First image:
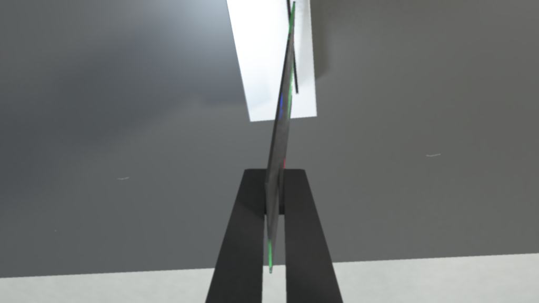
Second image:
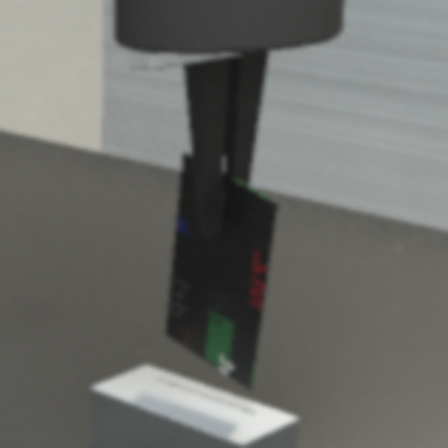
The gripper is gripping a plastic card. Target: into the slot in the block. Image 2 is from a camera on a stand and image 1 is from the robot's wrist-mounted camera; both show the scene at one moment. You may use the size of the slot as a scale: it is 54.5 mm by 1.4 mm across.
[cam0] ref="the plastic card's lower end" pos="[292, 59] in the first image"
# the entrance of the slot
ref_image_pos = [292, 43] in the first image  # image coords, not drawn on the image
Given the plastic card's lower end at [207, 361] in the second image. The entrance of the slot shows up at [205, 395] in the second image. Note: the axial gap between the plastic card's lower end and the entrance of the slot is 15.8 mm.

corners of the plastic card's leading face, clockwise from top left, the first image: [293, 4], [295, 4], [292, 102], [290, 102]
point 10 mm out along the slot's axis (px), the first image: [292, 53]
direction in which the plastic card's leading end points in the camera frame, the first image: [0.11, -0.76, 0.64]
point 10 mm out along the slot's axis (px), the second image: [206, 374]
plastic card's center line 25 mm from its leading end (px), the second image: [213, 311]
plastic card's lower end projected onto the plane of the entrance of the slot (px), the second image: [205, 395]
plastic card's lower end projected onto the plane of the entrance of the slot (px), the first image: [292, 43]
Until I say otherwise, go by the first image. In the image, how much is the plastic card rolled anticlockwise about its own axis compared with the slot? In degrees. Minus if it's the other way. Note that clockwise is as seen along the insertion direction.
-7
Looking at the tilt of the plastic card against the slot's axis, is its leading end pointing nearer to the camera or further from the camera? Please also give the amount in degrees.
nearer, 10 deg
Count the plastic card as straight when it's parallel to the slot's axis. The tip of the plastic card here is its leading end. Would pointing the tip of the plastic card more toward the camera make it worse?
Yes
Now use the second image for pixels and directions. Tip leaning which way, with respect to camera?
Away from the camera.
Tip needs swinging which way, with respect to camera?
Toward the camera.
